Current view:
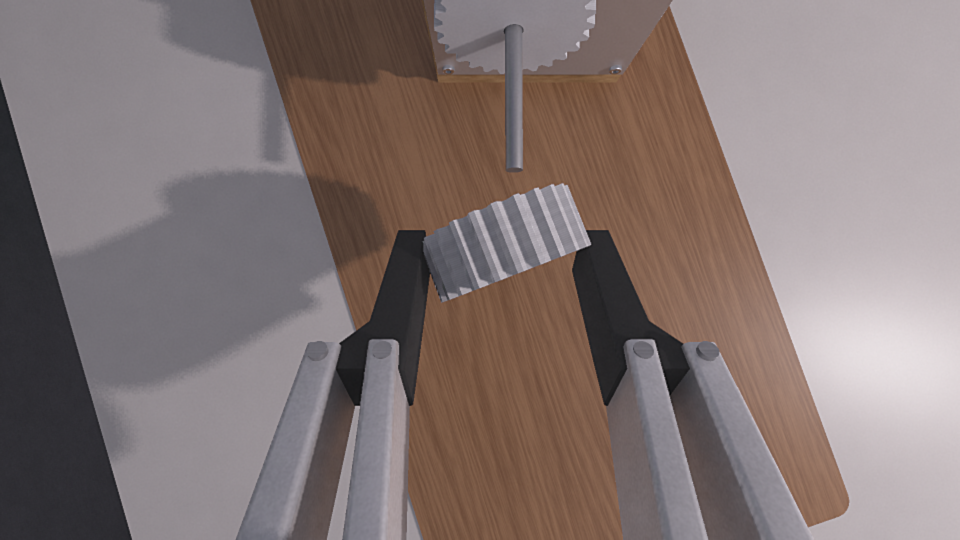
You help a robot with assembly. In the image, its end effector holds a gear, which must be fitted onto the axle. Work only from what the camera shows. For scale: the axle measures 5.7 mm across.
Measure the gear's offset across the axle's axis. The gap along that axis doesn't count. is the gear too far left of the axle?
yes
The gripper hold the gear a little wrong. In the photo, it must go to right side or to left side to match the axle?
Right side
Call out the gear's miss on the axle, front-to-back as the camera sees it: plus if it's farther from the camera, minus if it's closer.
+3.6 mm
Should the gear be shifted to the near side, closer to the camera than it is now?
Yes
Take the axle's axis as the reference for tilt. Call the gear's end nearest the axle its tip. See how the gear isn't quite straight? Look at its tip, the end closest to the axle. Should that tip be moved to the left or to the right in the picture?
Right
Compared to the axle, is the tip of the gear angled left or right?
Left.
